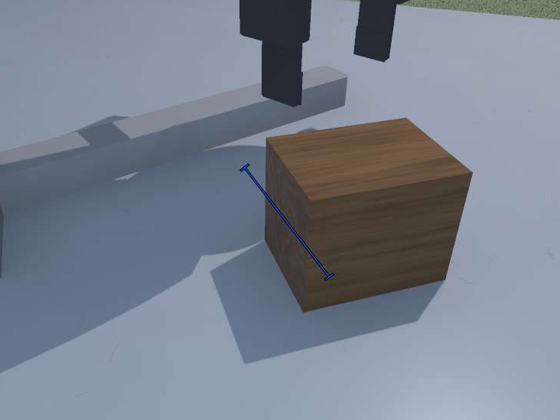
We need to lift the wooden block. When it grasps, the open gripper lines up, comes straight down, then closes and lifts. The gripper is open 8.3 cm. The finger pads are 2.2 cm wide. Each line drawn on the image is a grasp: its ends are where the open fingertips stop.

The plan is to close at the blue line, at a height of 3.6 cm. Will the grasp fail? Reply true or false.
false
